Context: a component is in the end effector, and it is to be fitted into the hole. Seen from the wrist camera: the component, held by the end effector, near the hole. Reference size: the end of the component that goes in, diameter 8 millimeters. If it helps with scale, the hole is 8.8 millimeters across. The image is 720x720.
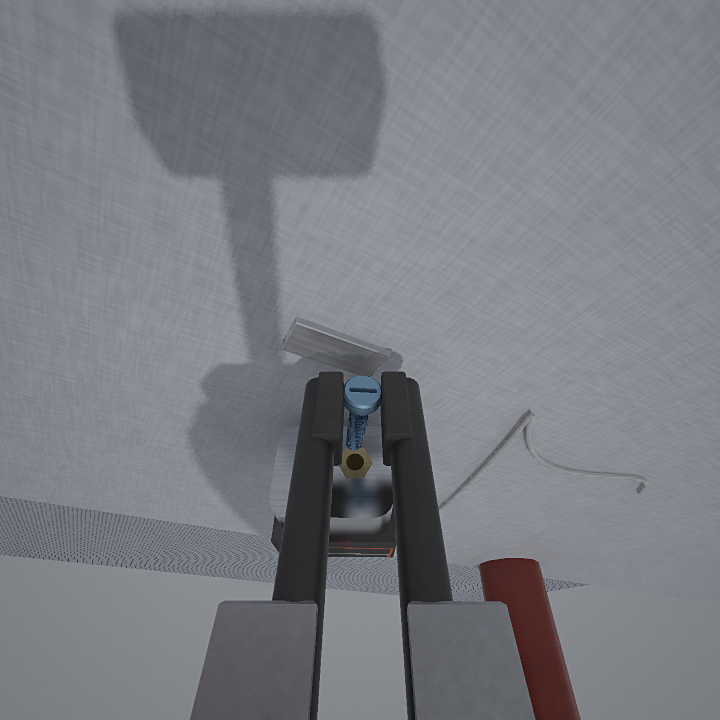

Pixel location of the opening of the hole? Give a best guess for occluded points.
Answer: (355, 461)
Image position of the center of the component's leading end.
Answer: (353, 443)
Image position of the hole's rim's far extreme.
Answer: (354, 453)
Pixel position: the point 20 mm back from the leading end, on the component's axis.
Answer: (357, 421)
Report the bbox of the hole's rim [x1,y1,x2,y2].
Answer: [346, 453, 363, 470]
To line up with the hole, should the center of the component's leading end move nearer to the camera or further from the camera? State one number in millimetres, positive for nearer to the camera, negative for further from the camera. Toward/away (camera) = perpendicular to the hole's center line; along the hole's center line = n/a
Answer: 3
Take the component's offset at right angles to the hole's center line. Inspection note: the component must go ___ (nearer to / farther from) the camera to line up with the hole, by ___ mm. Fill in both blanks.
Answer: Nearer to, 3 mm
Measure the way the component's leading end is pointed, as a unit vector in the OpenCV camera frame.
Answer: [-0.09, 0.63, 0.77]
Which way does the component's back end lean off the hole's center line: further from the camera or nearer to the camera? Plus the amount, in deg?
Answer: 0°
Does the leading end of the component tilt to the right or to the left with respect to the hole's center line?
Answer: left
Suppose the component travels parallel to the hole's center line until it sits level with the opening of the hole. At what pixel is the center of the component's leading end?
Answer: (354, 456)
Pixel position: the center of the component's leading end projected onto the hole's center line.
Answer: (354, 448)
